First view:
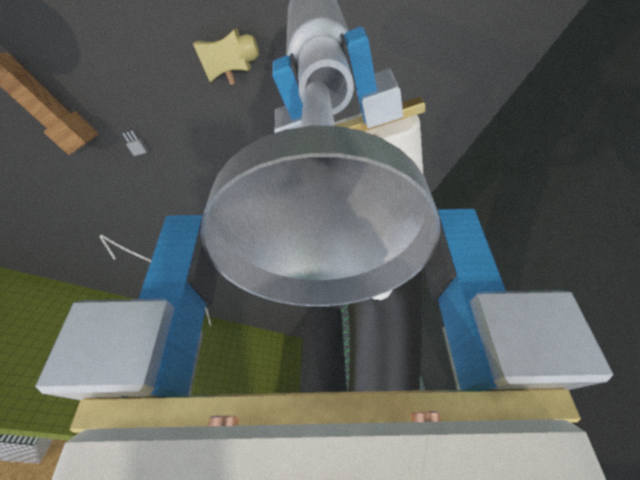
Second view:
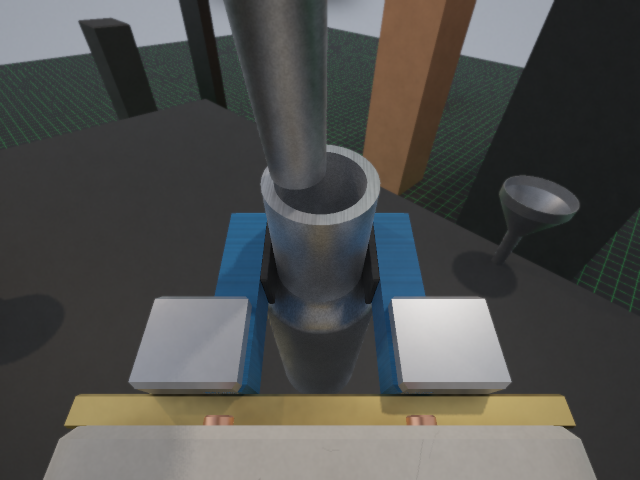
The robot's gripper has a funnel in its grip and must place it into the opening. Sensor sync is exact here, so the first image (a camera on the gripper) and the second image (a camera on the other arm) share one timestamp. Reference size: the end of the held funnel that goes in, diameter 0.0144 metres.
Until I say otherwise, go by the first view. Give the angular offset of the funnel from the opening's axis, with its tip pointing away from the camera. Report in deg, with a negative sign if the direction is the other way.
-1.0

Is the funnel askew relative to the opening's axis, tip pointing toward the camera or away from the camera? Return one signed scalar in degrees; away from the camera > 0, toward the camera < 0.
-1.0

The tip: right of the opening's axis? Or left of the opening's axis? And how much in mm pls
Left, 4.6 mm

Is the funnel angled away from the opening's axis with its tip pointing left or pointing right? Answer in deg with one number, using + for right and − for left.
2.6
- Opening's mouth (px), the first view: (326, 89)
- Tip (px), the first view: (316, 94)
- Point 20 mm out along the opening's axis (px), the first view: (329, 110)
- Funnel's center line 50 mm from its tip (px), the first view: (318, 160)
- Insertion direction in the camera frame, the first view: [-0.06, -0.75, 0.66]
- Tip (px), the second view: (298, 170)
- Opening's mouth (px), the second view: (320, 180)
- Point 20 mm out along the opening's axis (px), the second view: (321, 83)
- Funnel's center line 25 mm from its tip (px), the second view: (280, 28)
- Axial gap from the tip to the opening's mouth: 2.4 mm
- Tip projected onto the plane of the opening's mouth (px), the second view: (298, 179)
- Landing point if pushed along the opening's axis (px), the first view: (316, 92)

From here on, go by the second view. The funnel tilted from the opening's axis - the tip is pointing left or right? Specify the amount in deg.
Right, 2.7°

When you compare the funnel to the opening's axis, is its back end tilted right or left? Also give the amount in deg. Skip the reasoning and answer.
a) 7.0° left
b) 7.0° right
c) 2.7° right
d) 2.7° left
d
